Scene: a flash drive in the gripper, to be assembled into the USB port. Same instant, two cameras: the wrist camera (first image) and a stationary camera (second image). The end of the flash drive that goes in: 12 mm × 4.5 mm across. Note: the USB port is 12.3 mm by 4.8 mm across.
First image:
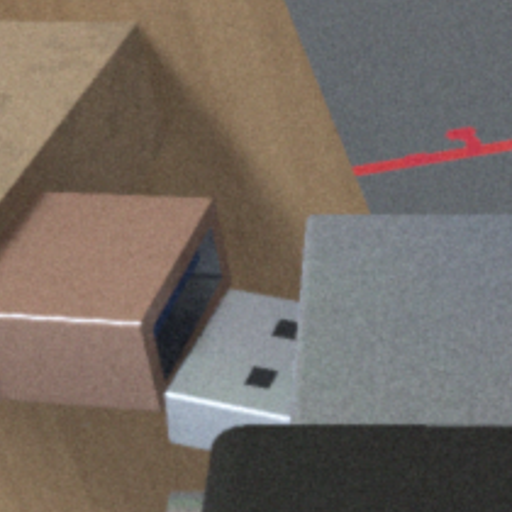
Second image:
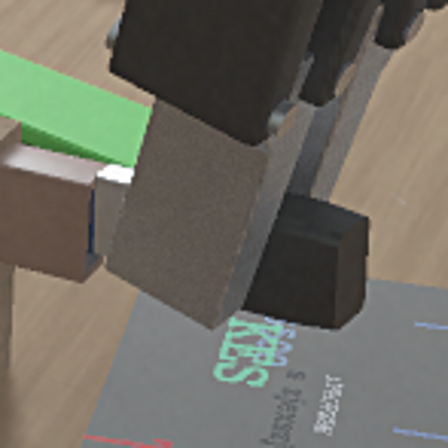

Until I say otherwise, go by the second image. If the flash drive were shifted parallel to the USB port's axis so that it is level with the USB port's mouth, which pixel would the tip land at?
x=90, y=206
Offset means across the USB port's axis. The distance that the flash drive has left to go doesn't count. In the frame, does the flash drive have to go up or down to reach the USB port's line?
It has to go down in the frame.
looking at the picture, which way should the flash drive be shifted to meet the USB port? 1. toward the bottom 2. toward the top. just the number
1
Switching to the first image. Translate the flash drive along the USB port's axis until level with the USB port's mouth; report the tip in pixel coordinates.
x=176, y=361
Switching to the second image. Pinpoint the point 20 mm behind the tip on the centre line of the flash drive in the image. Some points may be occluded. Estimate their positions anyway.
x=235, y=243
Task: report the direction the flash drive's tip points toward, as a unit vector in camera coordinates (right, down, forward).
[-0.76, -0.22, 0.61]
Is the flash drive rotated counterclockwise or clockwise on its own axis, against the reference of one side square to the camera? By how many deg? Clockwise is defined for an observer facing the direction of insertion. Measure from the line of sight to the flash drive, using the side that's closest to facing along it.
29° counterclockwise
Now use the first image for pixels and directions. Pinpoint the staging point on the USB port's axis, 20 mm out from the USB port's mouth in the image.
x=464, y=317
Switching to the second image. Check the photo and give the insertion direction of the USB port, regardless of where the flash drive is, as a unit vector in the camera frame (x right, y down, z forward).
[-0.83, -0.22, 0.51]
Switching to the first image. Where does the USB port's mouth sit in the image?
x=188, y=301
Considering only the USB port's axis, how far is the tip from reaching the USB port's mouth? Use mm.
1.7 mm
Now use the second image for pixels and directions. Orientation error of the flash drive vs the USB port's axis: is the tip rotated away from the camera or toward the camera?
away
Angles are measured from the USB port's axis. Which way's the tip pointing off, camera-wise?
Away from the camera.
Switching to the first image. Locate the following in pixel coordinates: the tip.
x=198, y=362
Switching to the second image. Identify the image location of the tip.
x=101, y=209
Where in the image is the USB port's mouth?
x=95, y=224
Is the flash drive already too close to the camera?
Yes
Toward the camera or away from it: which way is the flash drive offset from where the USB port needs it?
Toward
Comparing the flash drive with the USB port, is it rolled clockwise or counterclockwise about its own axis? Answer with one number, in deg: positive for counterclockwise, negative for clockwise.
0
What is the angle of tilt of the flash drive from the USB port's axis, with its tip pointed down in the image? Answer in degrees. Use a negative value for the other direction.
-1
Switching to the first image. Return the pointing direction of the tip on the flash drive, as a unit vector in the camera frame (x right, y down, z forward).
[-0.96, -0.16, 0.23]
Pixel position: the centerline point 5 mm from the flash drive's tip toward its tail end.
x=266, y=376
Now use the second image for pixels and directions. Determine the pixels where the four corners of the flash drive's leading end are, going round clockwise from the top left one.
x=93, y=175, x=110, y=163, x=109, y=242, x=92, y=254
